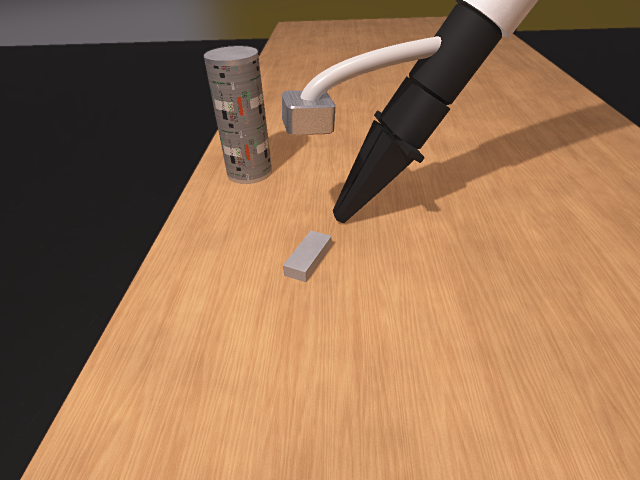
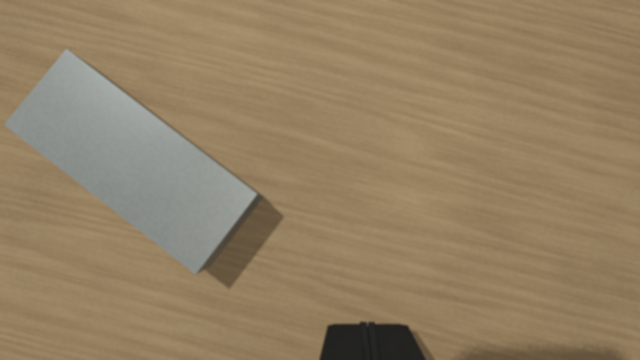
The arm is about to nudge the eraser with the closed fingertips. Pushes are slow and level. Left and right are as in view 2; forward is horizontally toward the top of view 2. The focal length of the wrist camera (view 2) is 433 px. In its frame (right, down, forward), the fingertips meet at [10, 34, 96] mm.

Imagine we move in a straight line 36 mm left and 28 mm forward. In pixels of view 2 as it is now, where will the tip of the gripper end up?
[206, 210]

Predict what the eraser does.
It slides along with almost no turn.

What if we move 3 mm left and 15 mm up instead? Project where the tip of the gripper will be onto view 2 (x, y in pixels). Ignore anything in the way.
[355, 355]

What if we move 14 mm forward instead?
[365, 269]
